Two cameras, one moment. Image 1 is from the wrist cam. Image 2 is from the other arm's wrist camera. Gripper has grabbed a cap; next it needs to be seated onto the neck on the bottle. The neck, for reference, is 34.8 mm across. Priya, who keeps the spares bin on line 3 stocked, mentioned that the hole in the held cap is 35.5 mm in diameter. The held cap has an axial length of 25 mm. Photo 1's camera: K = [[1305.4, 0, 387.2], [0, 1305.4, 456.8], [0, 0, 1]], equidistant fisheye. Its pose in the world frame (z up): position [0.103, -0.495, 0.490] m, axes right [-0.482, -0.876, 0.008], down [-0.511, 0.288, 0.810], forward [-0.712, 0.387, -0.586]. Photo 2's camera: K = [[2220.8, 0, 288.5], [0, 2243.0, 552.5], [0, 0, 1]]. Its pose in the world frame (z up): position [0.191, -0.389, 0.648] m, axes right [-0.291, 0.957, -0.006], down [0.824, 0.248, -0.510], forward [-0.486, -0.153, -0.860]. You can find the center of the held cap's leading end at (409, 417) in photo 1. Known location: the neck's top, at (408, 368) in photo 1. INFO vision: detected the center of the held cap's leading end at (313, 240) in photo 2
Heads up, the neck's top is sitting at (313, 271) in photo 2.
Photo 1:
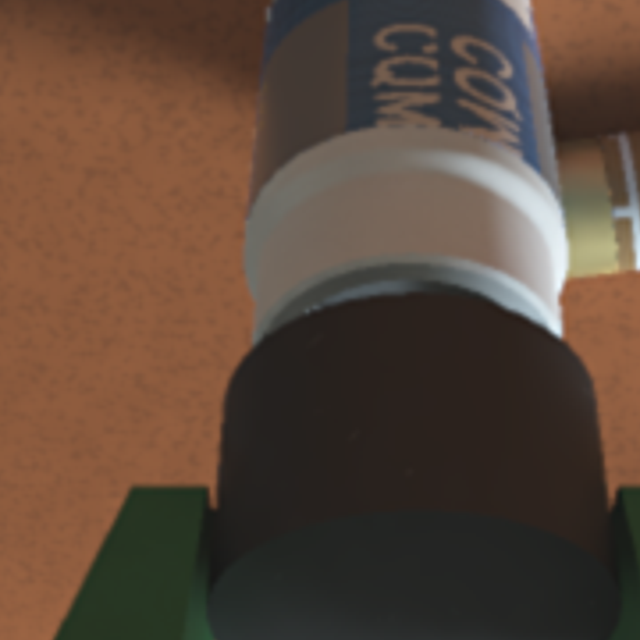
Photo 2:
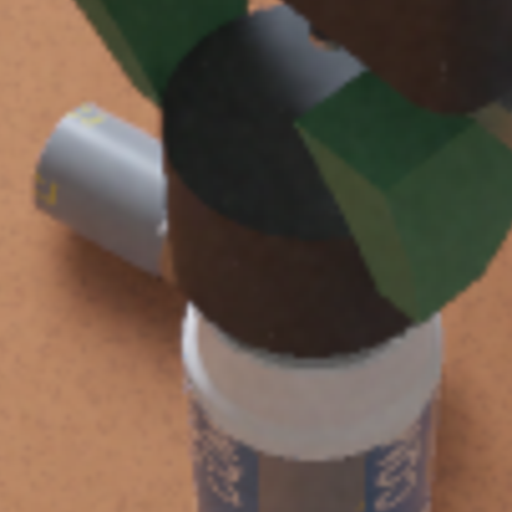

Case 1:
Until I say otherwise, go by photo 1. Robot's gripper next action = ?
It's lined up and straight, so slide it straight on.
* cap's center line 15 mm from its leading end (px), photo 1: (412, 535)
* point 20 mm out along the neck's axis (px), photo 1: (411, 519)
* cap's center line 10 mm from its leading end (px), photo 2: (314, 193)
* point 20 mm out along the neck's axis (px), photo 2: (314, 178)
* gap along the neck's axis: 7 mm
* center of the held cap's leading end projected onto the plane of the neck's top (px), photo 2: (313, 271)
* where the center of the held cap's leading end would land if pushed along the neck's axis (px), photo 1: (408, 368)
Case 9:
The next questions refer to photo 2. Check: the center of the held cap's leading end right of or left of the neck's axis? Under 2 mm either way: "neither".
neither
